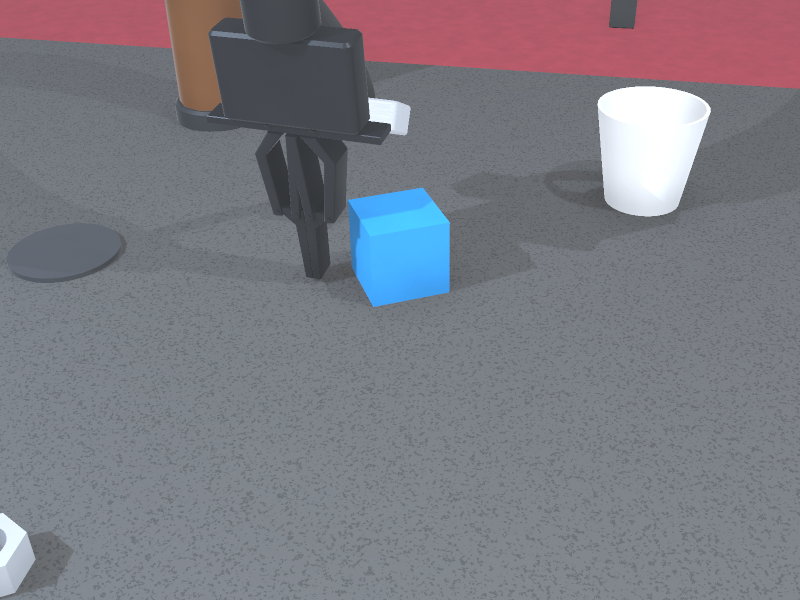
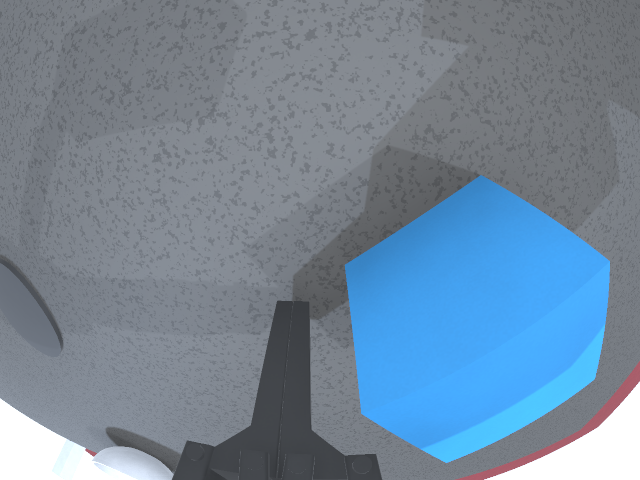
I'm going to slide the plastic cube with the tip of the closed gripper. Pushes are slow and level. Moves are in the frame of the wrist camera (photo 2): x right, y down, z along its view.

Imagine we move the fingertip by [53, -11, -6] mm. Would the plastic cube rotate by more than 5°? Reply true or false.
false

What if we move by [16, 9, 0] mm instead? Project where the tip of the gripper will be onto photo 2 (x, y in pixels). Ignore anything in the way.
[335, 340]

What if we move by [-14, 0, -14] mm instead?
[251, 328]
